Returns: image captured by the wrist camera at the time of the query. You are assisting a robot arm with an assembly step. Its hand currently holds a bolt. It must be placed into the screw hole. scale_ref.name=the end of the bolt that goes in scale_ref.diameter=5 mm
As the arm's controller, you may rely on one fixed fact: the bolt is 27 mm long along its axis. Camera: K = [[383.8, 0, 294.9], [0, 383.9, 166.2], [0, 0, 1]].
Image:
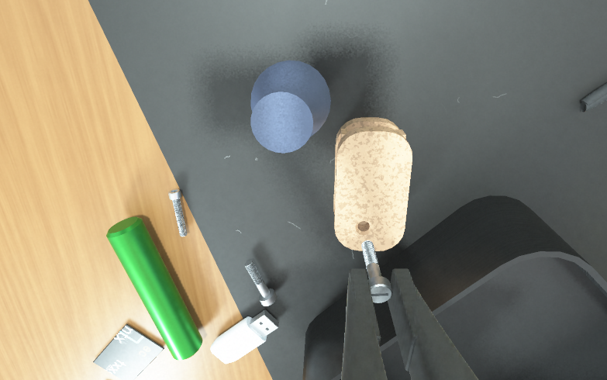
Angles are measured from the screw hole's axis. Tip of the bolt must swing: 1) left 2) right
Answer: 2
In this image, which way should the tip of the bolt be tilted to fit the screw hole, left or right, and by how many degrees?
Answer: Right, 2 degrees
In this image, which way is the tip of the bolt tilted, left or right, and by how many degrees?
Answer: Left, 2 degrees
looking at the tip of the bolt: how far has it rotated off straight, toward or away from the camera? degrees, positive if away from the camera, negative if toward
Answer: -9°
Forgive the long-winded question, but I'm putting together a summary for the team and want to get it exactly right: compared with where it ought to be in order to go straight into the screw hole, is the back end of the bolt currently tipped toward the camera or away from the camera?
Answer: Away
